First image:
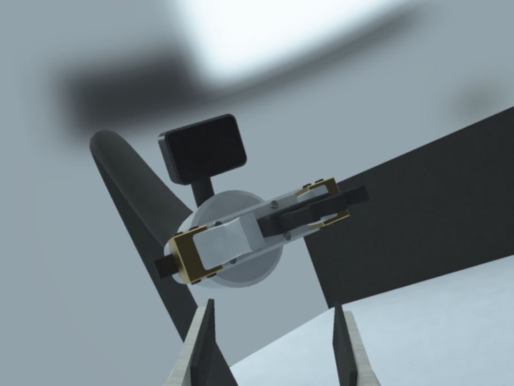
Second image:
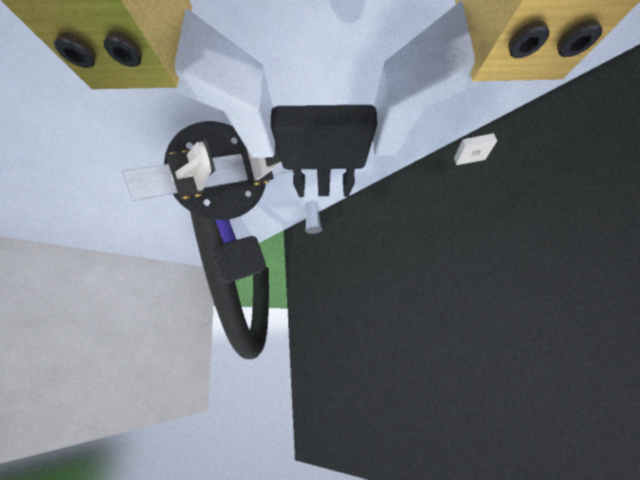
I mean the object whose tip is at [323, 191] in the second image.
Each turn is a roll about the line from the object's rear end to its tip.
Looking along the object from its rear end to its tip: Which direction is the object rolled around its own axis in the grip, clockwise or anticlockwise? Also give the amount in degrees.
0°
